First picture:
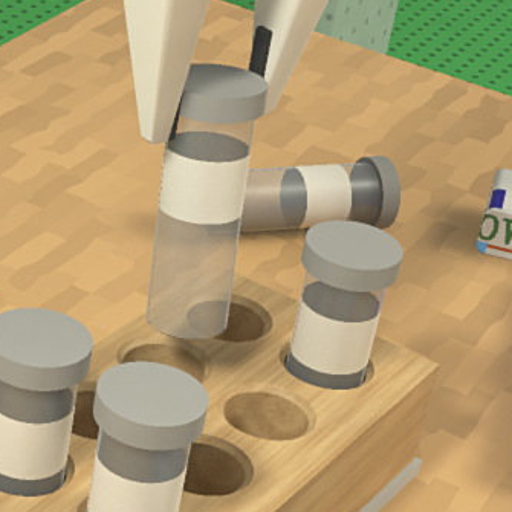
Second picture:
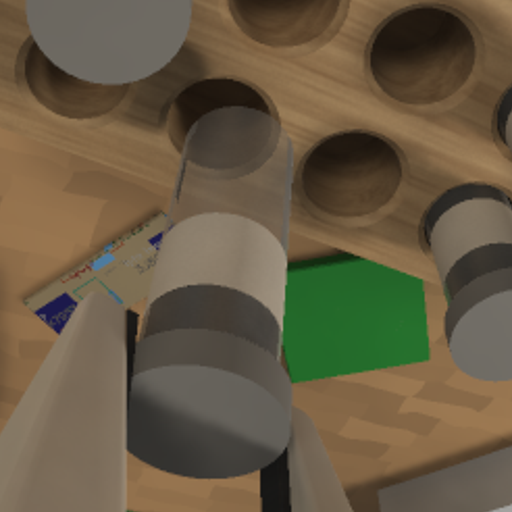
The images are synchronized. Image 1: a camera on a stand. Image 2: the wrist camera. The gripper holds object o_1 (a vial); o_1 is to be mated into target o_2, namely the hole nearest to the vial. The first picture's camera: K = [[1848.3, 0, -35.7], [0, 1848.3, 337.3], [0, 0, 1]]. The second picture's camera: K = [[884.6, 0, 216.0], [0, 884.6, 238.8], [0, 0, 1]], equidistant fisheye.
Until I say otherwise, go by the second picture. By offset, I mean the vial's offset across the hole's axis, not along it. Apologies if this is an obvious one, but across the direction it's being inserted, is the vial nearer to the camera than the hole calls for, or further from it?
nearer
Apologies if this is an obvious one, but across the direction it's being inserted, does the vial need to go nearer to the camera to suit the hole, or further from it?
further
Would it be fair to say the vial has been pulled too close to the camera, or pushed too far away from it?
pulled
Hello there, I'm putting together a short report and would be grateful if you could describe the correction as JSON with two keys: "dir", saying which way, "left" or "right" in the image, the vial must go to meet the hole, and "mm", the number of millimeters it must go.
{"dir": "left", "mm": 4.4}
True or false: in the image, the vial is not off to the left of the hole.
True
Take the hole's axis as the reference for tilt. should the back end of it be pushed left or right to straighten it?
right
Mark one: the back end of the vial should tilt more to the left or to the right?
right
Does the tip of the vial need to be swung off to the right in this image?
No.
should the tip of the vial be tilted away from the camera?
yes
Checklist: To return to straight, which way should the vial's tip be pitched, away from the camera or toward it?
The tip should be pitched 3.3° away from the camera.
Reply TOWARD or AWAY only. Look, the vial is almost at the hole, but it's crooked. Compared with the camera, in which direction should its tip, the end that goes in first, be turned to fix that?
AWAY
